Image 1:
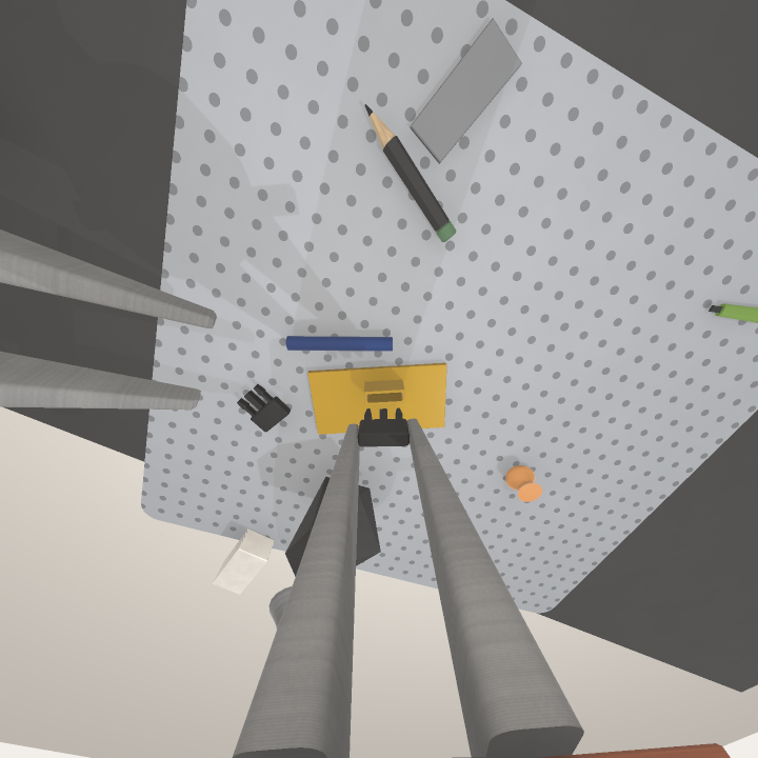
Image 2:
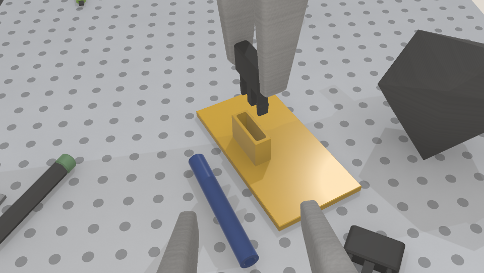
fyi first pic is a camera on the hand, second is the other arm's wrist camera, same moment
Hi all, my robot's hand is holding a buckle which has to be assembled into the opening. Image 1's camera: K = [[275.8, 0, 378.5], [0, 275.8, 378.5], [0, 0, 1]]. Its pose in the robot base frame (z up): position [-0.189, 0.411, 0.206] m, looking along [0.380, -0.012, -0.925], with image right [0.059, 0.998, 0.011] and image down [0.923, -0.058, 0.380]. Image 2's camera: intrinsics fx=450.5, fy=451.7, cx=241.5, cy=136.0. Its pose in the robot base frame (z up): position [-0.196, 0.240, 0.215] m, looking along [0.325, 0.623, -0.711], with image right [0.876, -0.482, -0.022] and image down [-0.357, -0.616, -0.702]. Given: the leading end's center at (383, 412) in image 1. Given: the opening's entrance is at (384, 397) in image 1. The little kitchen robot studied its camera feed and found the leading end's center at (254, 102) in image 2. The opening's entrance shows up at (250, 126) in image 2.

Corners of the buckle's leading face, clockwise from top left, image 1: (366, 408), (400, 408), (400, 416), (366, 416)
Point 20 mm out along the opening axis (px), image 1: (385, 410)
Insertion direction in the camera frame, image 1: [-0.01, -0.38, 0.92]
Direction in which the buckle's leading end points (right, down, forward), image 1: [0.01, -0.35, 0.94]
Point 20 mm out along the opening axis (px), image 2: (250, 101)
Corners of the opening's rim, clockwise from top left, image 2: (235, 115), (245, 111), (267, 137), (256, 141)
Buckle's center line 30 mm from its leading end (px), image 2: (252, 61)
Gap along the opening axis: 0.019 m
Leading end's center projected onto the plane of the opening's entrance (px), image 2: (254, 126)
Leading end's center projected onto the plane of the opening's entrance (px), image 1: (382, 399)
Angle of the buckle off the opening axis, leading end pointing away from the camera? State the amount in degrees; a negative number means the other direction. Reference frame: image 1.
+2
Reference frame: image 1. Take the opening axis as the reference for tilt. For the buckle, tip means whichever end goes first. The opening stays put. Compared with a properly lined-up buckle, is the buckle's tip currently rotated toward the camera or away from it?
The tip is rotated 2° away from the camera.
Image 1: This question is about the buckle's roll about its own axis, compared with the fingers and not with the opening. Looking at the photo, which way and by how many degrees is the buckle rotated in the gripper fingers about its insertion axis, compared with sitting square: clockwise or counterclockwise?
clockwise, 3°
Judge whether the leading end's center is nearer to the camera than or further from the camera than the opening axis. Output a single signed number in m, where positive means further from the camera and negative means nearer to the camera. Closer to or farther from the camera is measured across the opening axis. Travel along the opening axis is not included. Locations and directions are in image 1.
+0.001
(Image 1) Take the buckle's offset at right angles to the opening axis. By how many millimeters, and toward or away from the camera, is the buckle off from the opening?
1 mm away from the camera.
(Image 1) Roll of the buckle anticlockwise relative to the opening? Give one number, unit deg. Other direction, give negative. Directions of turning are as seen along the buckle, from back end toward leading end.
-2
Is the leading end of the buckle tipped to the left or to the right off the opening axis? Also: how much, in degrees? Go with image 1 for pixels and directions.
Right, 1 degree
